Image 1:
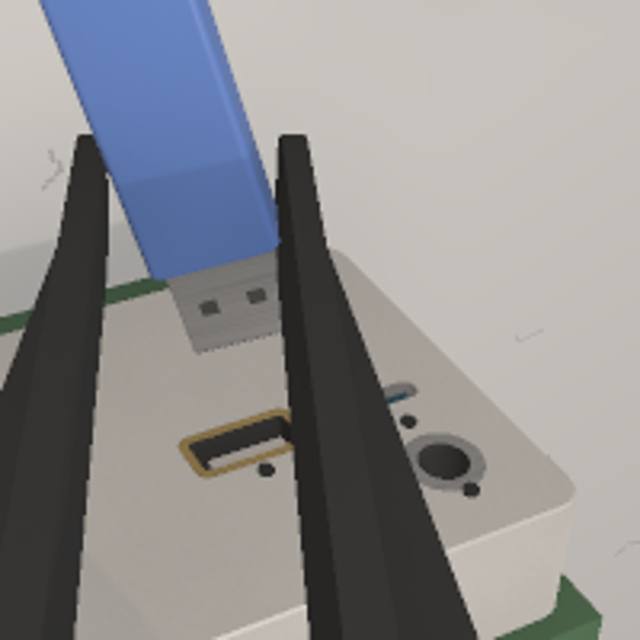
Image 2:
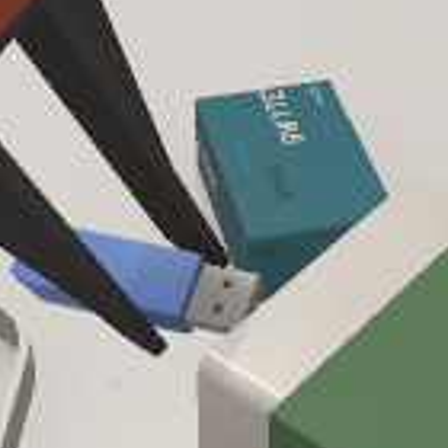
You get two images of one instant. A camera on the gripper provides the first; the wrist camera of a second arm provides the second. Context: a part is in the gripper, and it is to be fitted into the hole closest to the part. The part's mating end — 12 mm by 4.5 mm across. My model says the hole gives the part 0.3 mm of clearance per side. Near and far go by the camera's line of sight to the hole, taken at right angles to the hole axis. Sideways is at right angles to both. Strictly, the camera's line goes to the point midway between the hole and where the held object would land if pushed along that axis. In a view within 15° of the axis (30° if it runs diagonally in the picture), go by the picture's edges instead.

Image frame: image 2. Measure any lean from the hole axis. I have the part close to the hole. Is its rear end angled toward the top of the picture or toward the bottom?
Bottom
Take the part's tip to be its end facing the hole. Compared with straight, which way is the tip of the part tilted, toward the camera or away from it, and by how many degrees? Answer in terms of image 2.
Away from the camera, 4°
